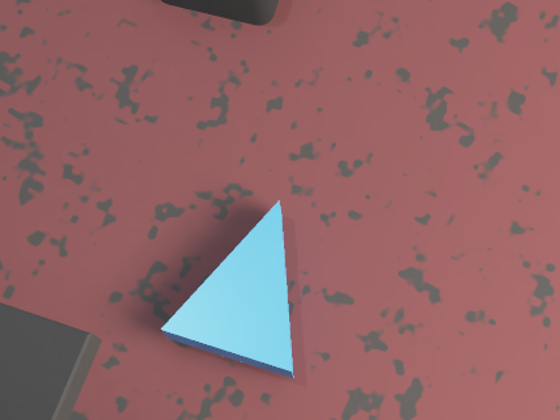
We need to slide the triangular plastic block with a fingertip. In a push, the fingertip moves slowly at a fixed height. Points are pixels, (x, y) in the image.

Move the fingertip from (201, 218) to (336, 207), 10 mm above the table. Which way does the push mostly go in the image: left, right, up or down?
right

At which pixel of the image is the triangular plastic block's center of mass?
(246, 304)

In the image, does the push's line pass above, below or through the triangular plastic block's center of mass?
Above it

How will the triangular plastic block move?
It slides, and turns clockwise by about 25° (seen from above).
